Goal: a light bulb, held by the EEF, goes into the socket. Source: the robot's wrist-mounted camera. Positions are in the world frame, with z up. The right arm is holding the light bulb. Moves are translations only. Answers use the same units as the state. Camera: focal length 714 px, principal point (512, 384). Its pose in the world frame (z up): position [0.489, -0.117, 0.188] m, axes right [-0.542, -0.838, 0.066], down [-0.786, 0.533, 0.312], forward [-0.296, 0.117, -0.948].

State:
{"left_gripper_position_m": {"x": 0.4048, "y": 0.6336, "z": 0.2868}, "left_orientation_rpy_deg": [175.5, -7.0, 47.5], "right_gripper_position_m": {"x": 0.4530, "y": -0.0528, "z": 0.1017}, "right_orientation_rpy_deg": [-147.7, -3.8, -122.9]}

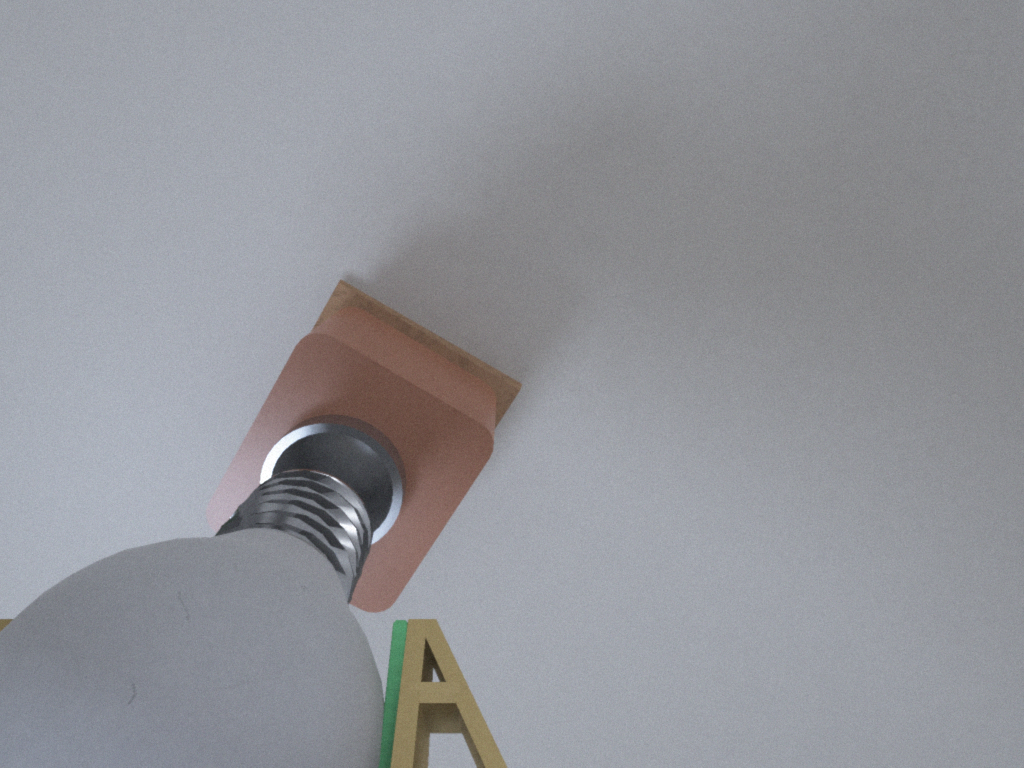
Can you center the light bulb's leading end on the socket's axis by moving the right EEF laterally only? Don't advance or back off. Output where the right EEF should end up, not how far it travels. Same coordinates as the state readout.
{"x": 0.4527, "y": -0.0531, "z": 0.1017}
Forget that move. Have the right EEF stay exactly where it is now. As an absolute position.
{"x": 0.4530, "y": -0.0528, "z": 0.1017}
